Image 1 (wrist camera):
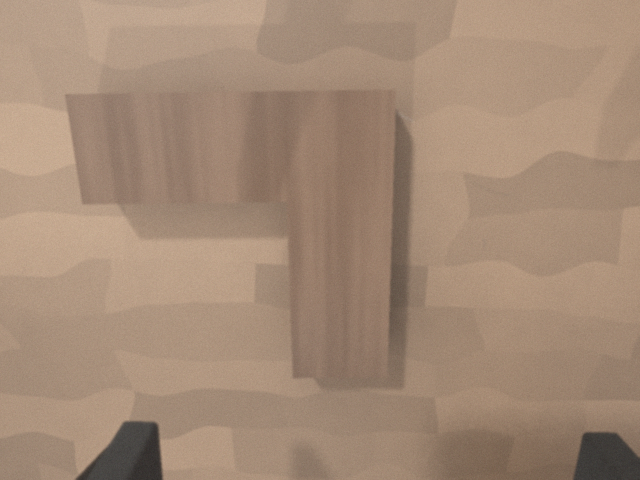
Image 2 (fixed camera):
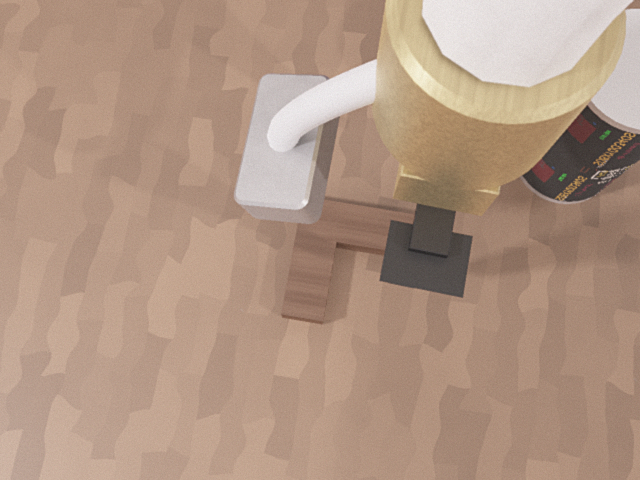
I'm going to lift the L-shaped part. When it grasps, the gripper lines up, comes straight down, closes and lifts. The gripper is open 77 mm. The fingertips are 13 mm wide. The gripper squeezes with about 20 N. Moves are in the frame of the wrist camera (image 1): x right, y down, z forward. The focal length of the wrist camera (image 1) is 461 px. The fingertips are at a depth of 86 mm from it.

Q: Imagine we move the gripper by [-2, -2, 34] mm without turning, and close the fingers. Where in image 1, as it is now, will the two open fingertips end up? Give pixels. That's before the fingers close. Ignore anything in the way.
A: [197, 390] and [493, 397]

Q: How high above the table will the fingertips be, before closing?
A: 21 mm

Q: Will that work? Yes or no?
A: No
